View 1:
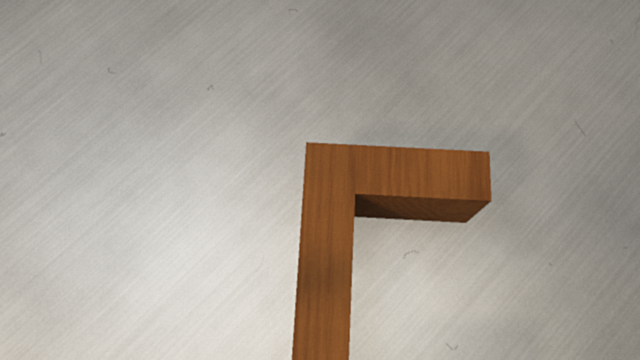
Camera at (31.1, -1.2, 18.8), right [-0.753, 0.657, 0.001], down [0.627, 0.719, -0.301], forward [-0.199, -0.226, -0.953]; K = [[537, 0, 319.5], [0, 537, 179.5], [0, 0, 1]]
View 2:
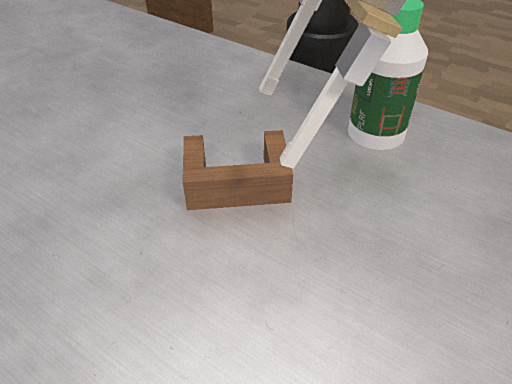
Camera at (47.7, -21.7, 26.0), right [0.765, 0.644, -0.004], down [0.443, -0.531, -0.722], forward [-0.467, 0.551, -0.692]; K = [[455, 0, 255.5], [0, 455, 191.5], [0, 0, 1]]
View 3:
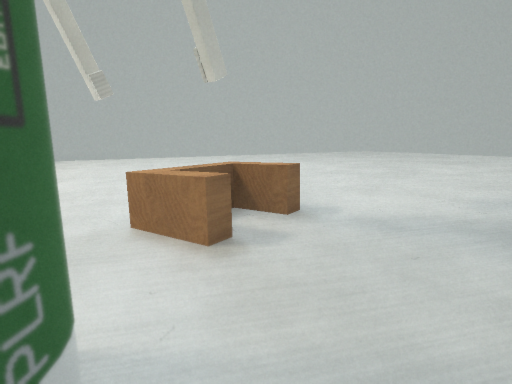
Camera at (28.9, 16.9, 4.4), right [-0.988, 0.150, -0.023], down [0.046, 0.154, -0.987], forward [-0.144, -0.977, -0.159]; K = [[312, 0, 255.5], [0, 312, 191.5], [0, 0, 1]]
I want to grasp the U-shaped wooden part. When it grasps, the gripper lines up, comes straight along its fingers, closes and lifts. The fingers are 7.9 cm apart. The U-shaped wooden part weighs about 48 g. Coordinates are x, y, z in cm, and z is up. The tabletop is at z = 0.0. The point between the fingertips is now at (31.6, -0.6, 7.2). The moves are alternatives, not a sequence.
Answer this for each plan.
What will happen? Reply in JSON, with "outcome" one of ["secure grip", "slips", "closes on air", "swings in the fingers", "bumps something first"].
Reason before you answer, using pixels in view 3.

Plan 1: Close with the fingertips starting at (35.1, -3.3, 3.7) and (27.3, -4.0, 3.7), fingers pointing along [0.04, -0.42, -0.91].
Open fingertips: (104, 156) and (233, 152)
Their height above the table: 3.7 cm
Way in: clear.
Between the pads: nothing. They close 0.6 cm short of it.
Answer: {"outcome": "closes on air"}

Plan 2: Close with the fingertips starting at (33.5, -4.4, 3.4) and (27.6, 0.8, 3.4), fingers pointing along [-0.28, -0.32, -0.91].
Open fingertips: (136, 159) and (233, 161)
Their height above the table: 3.4 cm
Way in: clear.
Between the pads: nothing. They close 0.2 cm short of it.
Answer: {"outcome": "closes on air"}

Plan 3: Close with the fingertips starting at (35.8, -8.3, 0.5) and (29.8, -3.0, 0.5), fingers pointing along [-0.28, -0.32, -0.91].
Open fingertips: (120, 196) and (195, 205)
Their height above the table: 0.5 cm
Way in: a finger hits the U-shaped wooden part at (181, 168).
Answer: {"outcome": "bumps something first"}

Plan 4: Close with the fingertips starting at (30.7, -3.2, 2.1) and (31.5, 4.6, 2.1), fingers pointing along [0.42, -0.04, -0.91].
Open fingertips: (180, 179) and (140, 204)
Their height above the table: 2.1 cm
Way in: a finger hits the U-shaped wooden part at (194, 165).
Answer: {"outcome": "bumps something first"}
